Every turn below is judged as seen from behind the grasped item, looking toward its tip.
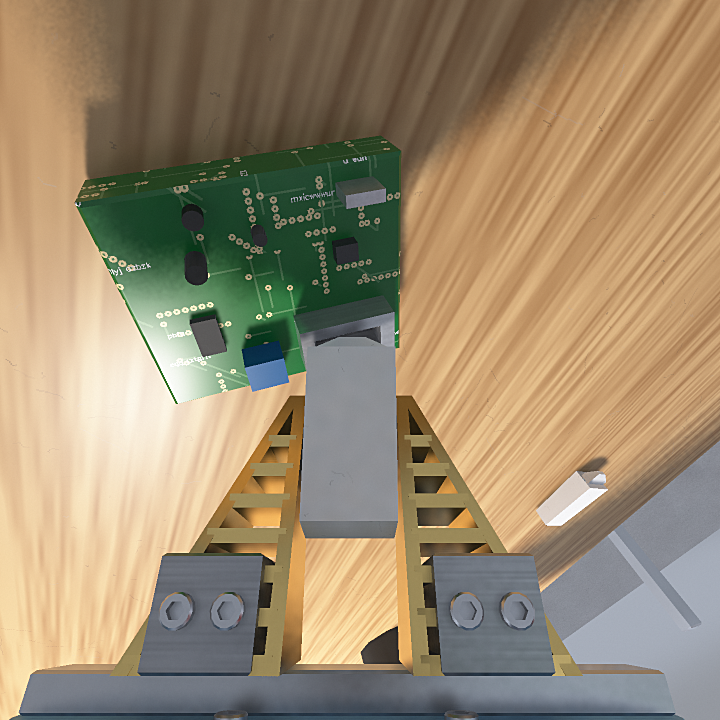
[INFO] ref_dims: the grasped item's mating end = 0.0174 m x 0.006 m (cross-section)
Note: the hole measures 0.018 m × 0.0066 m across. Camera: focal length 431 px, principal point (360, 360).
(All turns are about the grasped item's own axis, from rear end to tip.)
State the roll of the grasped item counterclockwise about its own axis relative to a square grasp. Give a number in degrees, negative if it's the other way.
0

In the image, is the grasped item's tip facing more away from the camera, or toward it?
away
